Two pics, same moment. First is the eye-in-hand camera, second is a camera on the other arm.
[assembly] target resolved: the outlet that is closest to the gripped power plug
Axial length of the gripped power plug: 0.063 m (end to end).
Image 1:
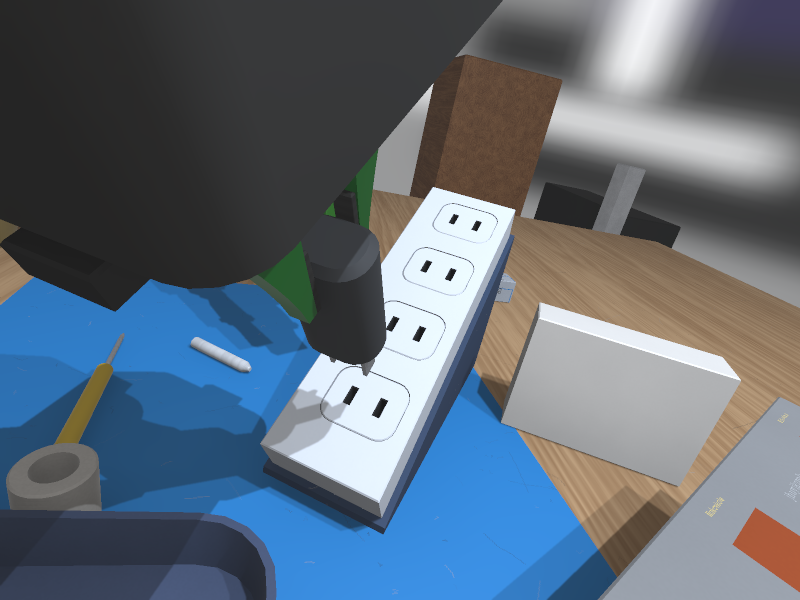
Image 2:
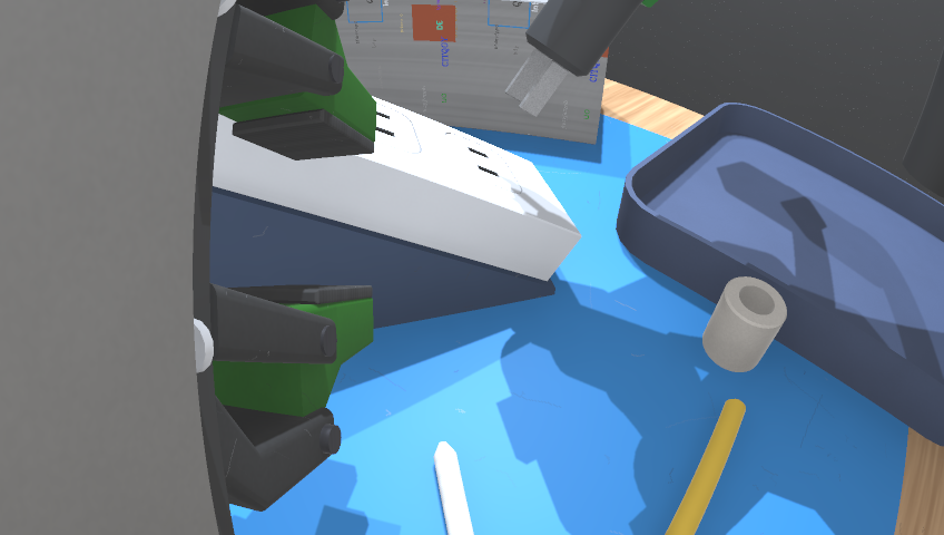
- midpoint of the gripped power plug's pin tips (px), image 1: (352, 361)
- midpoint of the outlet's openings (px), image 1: (365, 401)
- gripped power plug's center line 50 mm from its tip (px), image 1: (332, 273)
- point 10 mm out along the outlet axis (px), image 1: (363, 389)
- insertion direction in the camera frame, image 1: [0.01, 0.63, 0.78]
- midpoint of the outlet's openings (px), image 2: (483, 161)
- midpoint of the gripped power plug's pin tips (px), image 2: (519, 104)
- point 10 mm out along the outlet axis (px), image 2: (498, 137)
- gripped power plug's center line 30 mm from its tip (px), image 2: (575, 26)
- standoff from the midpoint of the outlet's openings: 23.7 mm
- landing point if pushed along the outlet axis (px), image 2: (481, 165)
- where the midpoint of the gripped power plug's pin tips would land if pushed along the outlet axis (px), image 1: (358, 393)

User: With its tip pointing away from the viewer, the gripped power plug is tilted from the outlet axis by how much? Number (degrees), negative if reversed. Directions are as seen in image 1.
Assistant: +4

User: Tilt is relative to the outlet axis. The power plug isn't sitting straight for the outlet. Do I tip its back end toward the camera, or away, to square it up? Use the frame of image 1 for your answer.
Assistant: Away

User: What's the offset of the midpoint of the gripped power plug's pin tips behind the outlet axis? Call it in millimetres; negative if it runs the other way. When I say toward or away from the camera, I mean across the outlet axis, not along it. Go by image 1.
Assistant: +4.0

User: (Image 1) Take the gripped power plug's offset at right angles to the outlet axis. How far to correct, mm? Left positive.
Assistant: -1.9 mm

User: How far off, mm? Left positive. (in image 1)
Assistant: 1.9 mm
